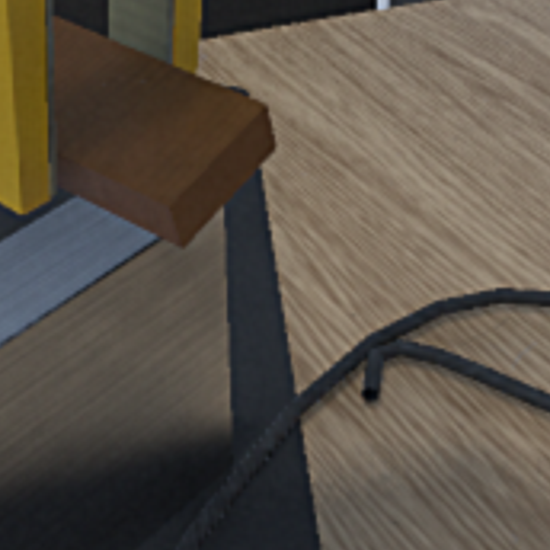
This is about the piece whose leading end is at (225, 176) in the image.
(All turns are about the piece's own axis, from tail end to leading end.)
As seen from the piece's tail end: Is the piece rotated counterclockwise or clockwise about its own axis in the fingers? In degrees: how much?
clockwise, 18°
